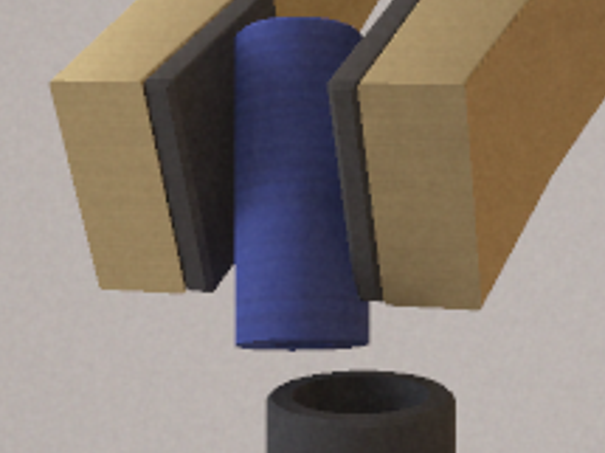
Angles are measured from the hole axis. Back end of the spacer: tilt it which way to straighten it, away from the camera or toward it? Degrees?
Toward the camera, 19°

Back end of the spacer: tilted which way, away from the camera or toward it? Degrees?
Away from the camera, 19°

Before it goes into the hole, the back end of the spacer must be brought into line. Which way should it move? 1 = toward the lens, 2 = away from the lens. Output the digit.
1

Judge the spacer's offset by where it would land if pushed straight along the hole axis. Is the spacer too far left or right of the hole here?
left

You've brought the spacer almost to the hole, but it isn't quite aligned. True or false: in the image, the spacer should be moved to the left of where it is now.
False

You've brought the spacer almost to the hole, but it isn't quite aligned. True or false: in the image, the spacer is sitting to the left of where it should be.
True
